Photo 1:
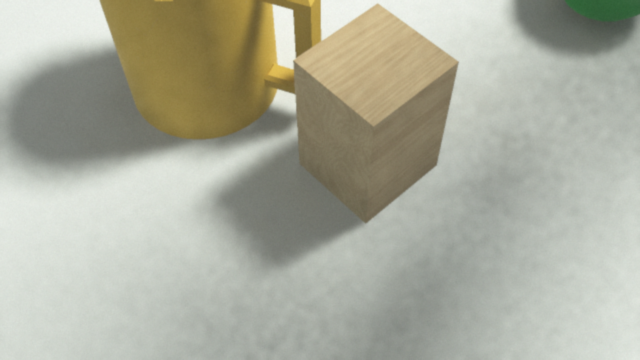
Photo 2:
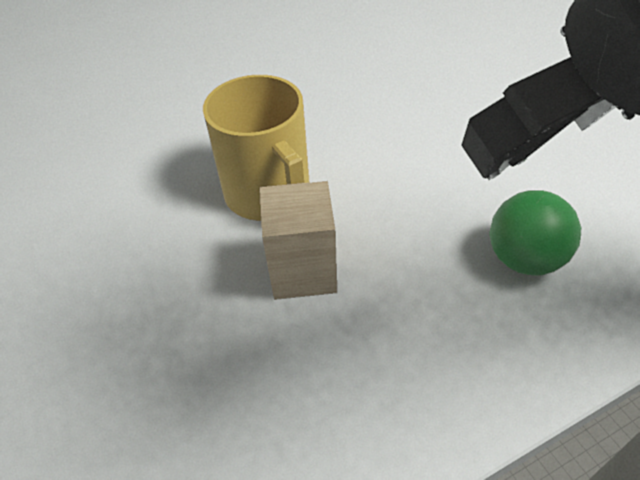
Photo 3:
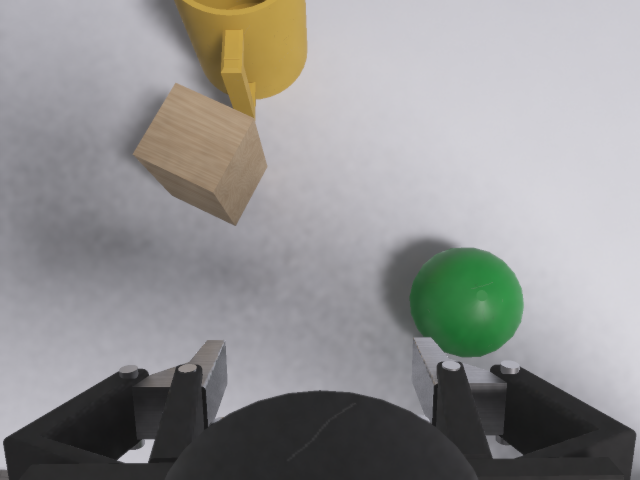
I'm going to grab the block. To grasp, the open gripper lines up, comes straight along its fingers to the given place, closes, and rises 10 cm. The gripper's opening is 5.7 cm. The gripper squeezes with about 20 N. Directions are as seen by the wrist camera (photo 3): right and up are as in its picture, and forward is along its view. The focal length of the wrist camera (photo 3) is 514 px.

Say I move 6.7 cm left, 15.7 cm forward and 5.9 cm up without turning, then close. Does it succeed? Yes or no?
No
